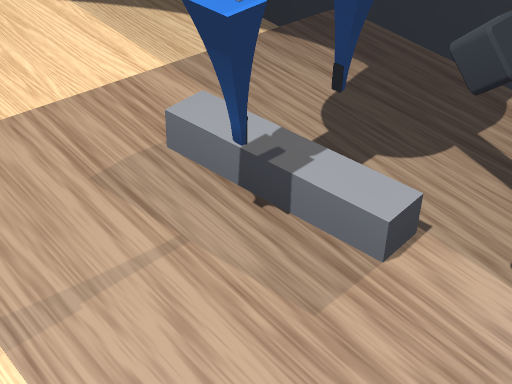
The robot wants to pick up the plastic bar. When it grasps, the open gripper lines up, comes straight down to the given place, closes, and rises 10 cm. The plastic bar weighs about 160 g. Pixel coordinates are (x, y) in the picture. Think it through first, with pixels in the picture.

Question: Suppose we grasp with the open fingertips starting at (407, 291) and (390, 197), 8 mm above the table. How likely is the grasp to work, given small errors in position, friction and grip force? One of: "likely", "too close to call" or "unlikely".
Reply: Way in: clear.
The fingers overlap it by 21 mm from their tips.
They meet a corner or a slope.
That's too steep for friction to hold.
Answer: unlikely
